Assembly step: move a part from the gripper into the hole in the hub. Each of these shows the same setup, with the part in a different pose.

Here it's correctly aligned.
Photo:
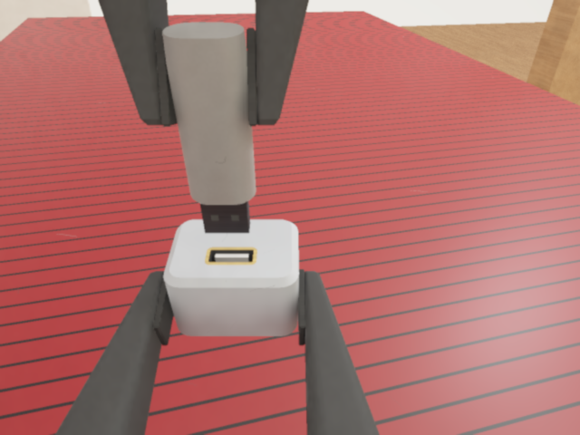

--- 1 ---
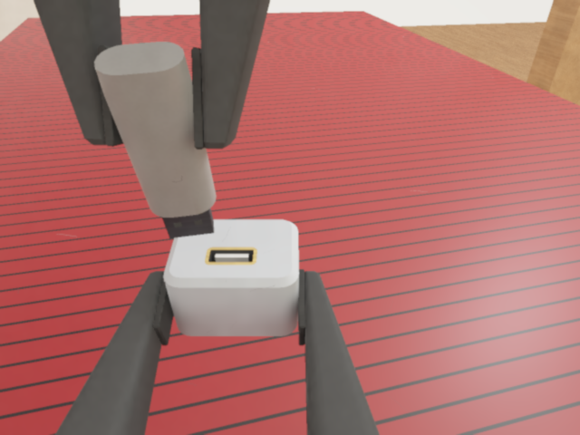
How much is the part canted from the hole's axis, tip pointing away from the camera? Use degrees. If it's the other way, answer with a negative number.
11
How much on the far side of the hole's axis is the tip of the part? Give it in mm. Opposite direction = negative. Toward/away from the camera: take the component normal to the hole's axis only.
2.4
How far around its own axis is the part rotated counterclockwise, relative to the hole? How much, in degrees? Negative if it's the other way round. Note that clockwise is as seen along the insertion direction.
8
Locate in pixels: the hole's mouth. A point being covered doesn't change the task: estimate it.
(231, 255)

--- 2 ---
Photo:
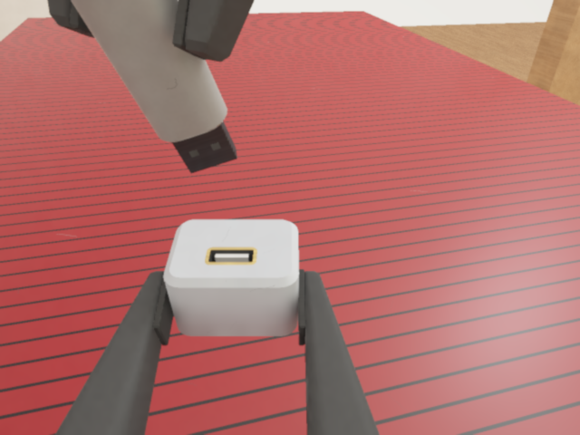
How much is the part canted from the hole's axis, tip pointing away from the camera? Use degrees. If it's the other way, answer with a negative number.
8
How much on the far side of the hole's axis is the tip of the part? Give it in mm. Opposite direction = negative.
1.6
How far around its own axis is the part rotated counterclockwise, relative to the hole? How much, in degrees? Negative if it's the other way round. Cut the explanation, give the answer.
9
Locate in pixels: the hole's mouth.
(231, 255)
